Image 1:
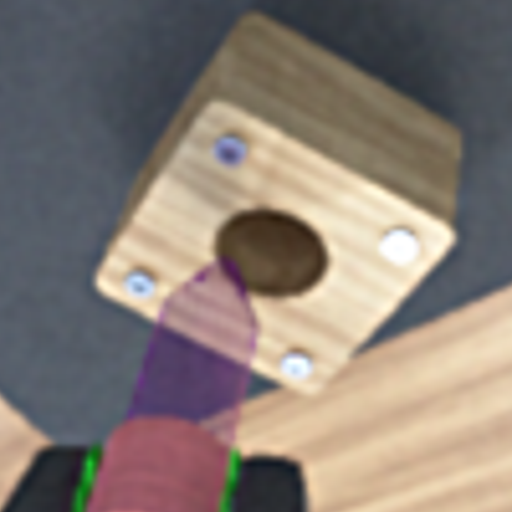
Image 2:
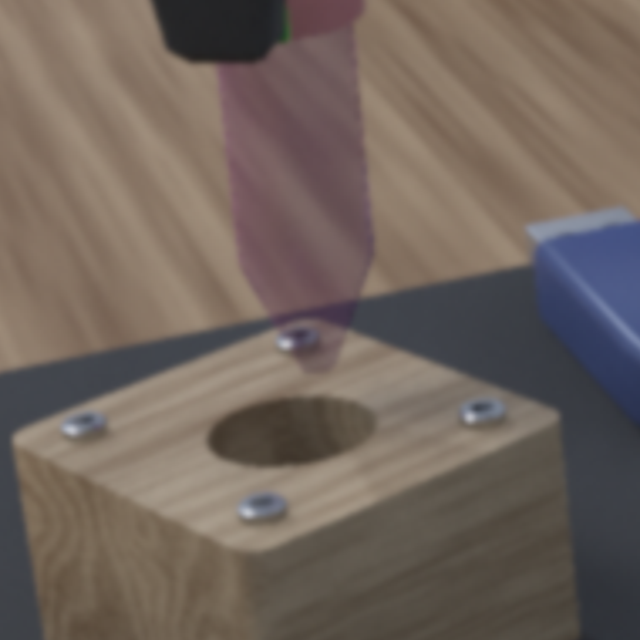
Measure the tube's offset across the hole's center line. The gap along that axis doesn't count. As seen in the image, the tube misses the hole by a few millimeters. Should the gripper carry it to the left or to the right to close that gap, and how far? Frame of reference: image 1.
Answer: To the right, 5.3 mm
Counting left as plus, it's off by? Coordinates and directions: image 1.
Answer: 5.3 mm
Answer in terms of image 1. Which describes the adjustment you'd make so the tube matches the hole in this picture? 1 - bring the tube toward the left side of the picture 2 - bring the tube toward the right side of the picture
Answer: 2
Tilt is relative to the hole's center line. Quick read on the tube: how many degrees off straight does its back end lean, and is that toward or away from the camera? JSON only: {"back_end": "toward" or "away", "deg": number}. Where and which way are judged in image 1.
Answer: {"back_end": "toward", "deg": 1.7}
